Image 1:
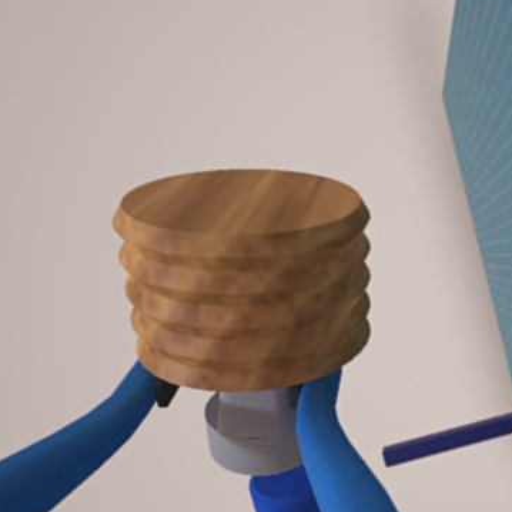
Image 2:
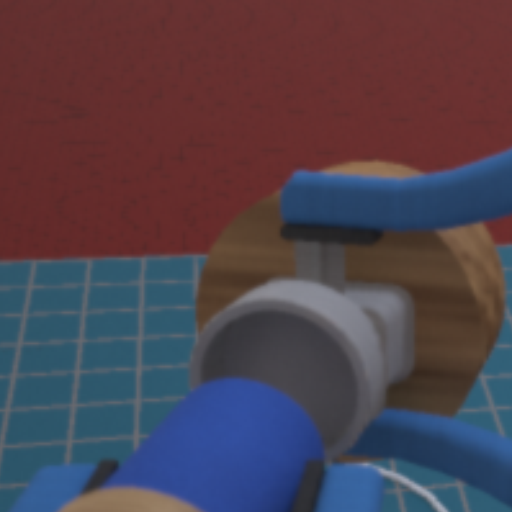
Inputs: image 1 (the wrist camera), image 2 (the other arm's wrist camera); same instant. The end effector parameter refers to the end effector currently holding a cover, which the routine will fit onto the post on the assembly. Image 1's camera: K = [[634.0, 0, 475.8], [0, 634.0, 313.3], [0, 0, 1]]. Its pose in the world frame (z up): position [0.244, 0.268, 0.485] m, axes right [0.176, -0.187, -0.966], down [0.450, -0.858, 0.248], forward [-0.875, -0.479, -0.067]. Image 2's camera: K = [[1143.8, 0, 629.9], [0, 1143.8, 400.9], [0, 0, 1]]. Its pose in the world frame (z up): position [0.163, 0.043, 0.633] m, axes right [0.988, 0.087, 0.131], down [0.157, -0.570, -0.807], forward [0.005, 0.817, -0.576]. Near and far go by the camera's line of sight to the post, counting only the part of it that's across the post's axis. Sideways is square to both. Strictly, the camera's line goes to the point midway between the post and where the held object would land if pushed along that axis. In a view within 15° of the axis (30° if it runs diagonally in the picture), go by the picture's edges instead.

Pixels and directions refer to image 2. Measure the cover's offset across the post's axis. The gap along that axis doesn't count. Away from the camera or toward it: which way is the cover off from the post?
toward

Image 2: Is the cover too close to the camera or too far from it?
Too close

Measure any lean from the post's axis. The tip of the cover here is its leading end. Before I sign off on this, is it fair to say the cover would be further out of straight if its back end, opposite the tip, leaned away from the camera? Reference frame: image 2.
Yes

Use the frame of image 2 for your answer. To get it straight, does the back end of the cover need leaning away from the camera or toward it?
Toward the camera
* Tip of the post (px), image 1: (291, 471)
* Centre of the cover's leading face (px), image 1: (268, 439)
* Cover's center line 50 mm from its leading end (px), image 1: (251, 248)
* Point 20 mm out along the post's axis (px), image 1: (276, 407)
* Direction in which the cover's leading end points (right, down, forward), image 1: [-0.07, 0.89, 0.44]
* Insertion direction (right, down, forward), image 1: [0.05, 0.88, 0.46]
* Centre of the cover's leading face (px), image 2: (279, 387)
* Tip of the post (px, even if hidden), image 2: (250, 444)
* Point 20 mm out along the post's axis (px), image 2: (297, 381)
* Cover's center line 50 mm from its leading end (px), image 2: (368, 300)
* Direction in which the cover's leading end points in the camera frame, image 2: [-0.05, 0.34, -0.94]
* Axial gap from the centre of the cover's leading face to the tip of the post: 11 mm
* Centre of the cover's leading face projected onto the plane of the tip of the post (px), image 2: (251, 423)
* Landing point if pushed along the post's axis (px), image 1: (277, 474)

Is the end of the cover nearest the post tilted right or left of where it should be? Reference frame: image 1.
left

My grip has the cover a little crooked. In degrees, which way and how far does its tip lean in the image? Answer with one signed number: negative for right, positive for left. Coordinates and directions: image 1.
7°
